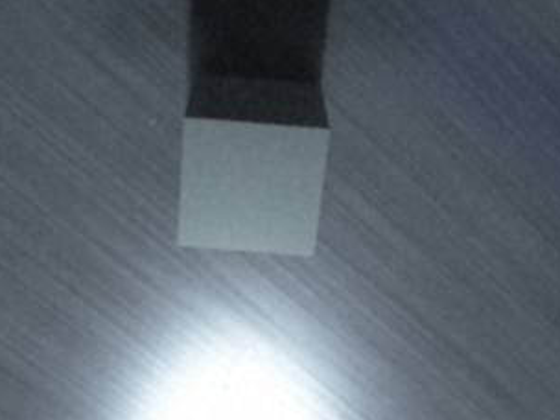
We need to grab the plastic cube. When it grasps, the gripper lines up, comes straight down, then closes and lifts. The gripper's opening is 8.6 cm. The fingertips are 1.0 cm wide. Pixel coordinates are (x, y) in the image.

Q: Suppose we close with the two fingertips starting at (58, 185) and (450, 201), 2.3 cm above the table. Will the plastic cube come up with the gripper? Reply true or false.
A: true
